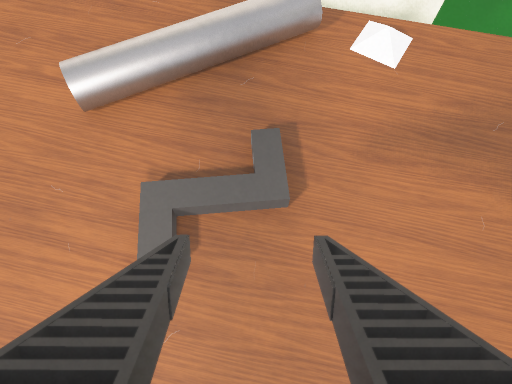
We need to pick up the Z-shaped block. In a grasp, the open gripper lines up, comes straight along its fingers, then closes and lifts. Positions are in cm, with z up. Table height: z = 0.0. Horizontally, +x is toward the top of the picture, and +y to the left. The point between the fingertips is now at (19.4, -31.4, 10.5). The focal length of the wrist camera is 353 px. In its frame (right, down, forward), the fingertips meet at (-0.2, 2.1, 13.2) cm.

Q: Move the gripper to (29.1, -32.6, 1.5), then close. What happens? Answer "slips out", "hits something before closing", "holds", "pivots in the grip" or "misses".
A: holds

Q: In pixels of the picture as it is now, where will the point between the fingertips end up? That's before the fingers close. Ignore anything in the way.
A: (269, 152)

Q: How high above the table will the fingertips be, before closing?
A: 1.5 cm
